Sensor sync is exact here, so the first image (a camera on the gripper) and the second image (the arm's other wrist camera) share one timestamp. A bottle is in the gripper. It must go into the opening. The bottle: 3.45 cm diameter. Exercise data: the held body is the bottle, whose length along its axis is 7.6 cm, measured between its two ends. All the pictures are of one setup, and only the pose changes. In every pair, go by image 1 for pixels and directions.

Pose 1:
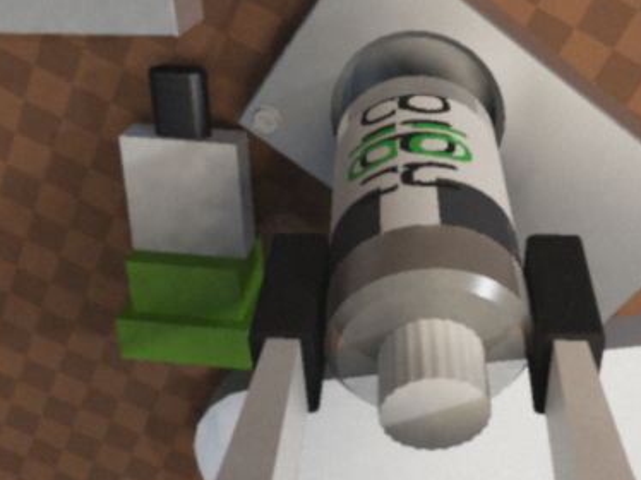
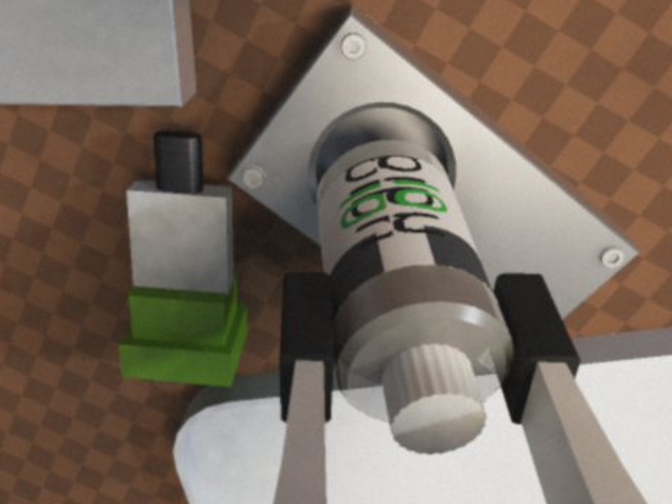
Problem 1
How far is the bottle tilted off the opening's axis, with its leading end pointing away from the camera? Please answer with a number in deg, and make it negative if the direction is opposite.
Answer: -9
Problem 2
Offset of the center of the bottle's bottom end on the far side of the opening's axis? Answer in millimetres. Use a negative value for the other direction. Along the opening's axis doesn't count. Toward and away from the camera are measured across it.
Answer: 3
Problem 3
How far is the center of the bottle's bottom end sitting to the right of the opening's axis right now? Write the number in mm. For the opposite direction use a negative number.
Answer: 1
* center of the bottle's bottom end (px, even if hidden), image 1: (415, 141)
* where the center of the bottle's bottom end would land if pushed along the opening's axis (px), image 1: (418, 131)
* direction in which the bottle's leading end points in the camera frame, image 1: [-0.05, -0.64, 0.76]
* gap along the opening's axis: 6 mm

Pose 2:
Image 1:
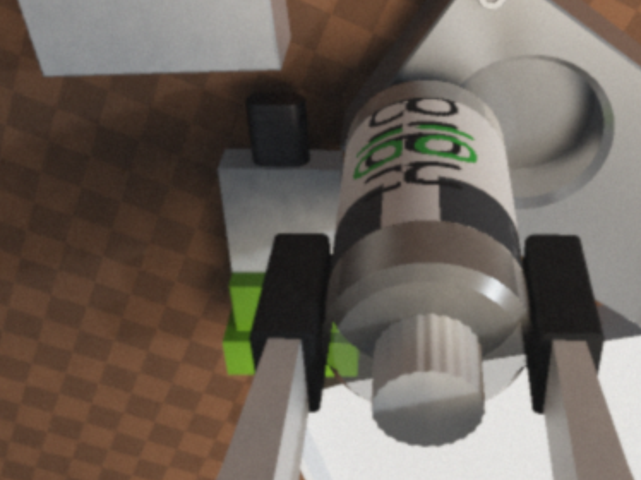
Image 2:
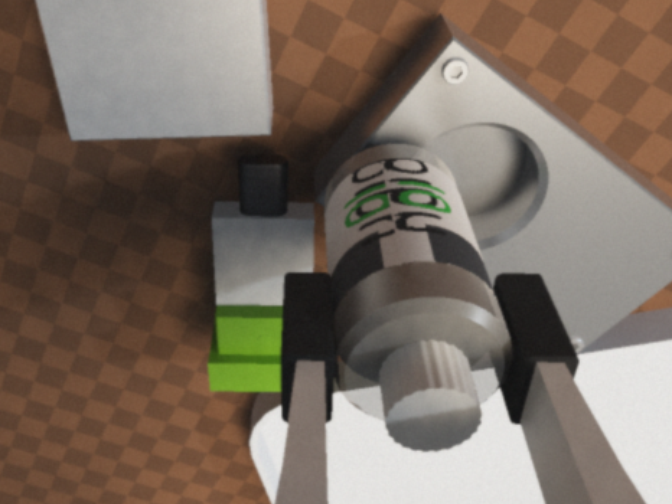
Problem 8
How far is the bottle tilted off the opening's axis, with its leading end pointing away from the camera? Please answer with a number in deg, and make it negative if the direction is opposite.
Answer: -1
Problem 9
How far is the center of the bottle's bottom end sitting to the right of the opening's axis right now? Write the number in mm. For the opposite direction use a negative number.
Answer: -22
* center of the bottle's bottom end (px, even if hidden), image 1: (425, 146)
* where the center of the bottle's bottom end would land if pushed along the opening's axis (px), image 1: (425, 138)
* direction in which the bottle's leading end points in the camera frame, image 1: [-0.01, -0.62, 0.79]
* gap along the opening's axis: 4 mm
